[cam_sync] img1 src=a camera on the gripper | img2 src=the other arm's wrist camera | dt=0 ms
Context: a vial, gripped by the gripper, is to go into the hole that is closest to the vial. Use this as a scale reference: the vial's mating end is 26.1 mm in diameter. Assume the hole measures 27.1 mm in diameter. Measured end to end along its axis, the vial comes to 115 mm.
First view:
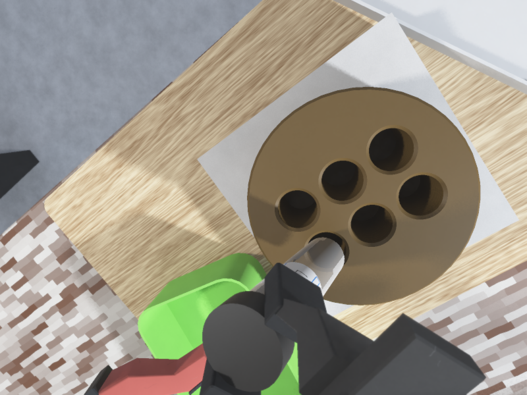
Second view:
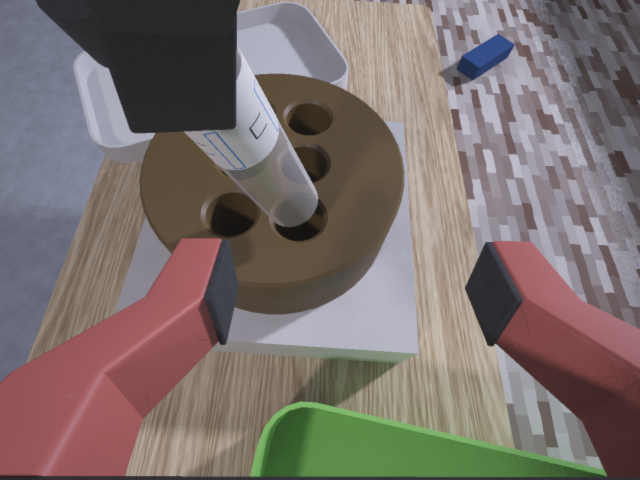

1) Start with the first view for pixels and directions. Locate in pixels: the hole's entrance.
x=326, y=251
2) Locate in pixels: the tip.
x=324, y=256
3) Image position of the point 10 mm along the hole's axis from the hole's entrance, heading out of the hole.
x=326, y=257
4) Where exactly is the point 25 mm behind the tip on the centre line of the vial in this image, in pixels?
x=313, y=268
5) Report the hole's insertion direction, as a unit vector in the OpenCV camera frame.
[0.15, -0.24, 0.96]
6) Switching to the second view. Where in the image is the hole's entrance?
x=298, y=216
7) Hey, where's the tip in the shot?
x=292, y=202
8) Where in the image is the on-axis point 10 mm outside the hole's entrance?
x=298, y=206
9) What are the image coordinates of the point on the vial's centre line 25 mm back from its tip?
x=274, y=179
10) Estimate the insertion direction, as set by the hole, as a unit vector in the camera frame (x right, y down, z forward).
[-0.04, 0.44, 0.90]
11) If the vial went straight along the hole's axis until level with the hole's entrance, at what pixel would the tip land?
x=293, y=216
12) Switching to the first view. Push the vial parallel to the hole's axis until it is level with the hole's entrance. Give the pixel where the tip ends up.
x=324, y=248
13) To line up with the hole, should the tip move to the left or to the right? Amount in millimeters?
1 mm right
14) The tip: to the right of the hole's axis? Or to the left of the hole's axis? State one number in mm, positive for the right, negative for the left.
-1
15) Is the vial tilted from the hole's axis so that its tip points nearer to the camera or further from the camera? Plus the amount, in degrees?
8° further
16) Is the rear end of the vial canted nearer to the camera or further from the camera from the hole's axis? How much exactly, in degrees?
8° nearer
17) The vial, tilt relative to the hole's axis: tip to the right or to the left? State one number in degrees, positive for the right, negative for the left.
+15
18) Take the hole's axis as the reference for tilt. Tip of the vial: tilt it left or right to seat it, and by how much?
Left by 15°
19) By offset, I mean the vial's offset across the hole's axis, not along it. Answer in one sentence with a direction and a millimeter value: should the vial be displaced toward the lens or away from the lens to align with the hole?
It should be displaced 2 mm away from the lens.
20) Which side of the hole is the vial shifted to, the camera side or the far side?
The camera side, 2 mm.
